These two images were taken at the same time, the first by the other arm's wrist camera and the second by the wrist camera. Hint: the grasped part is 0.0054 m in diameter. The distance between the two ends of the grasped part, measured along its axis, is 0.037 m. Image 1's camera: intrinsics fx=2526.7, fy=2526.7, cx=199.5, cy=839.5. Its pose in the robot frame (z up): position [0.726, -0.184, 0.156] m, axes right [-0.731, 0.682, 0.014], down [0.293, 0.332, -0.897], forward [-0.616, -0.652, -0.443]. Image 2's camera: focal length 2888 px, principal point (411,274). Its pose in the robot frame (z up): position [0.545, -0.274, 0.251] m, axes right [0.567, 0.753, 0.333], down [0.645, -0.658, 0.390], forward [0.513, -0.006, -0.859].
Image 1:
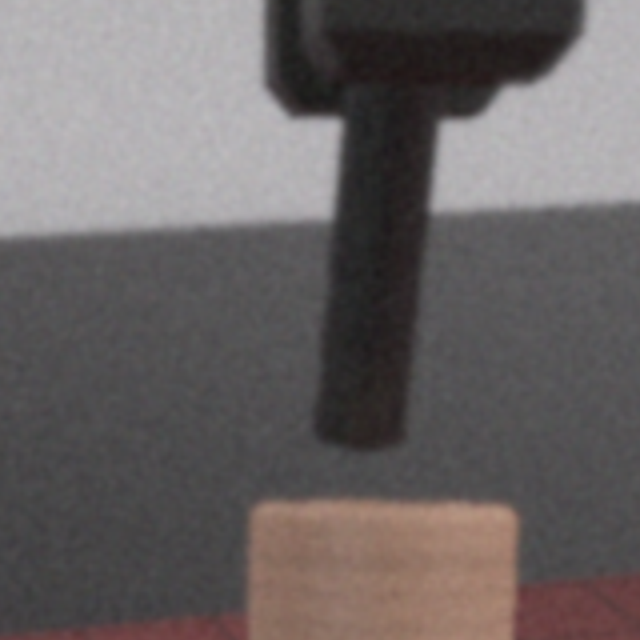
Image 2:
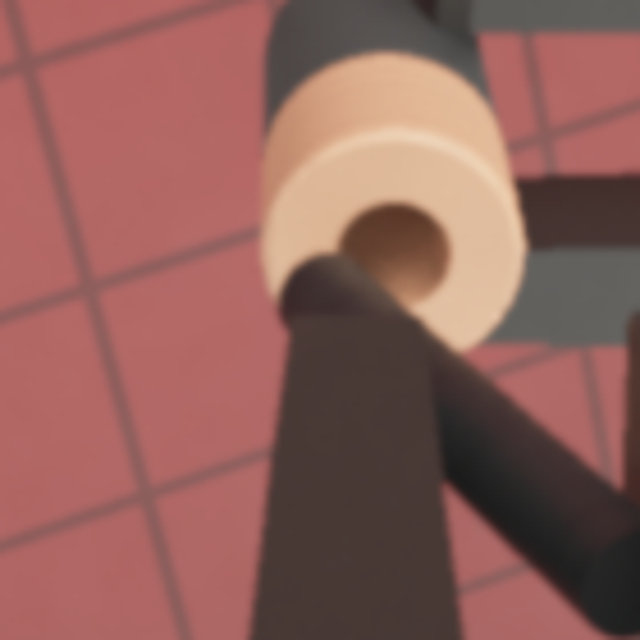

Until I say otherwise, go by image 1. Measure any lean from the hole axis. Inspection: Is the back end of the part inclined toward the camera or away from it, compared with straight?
The back end is inclined 20° toward the camera.

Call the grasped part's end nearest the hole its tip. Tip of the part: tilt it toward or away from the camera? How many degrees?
Toward, 20°

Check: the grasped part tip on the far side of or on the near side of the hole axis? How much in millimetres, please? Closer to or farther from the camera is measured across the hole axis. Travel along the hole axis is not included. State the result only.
4 mm to the far side

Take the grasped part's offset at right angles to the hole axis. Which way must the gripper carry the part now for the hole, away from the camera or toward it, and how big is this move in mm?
Toward the camera, 4 mm.

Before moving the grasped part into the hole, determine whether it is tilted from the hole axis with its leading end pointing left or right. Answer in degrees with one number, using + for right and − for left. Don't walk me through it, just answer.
-5

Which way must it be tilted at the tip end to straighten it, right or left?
right
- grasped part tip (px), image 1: (357,434)
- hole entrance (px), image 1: (383,506)
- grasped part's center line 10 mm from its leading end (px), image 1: (376,262)
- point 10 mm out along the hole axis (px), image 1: (386,323)
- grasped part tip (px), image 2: (322,298)
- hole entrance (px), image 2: (393,255)
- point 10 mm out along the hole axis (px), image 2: (401,327)
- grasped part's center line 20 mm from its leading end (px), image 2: (473,436)
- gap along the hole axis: 4 mm
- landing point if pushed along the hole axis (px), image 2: (320,270)
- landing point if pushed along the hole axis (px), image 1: (356,504)
